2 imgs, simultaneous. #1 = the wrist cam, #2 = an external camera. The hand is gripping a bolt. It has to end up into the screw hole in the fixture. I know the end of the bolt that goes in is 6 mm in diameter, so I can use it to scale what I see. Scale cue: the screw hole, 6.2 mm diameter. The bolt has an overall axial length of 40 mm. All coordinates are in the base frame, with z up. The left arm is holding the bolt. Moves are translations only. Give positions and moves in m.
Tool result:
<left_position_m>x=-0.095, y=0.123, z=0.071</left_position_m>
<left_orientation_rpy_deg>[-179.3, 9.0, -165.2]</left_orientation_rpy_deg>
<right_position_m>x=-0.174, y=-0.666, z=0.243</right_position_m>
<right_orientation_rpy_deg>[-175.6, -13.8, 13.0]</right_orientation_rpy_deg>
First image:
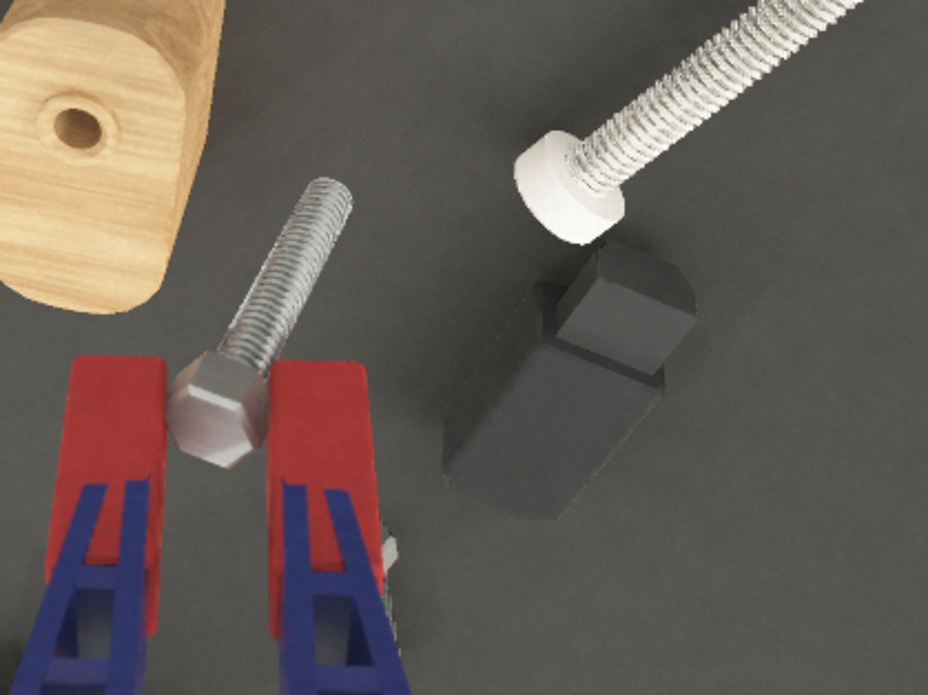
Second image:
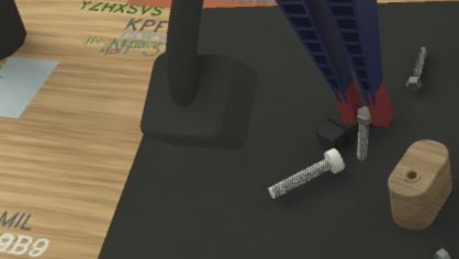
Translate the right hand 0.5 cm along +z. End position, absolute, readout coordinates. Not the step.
x=-0.174, y=-0.666, z=0.248
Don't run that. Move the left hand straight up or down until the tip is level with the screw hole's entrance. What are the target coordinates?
x=-0.095, y=0.123, z=0.065
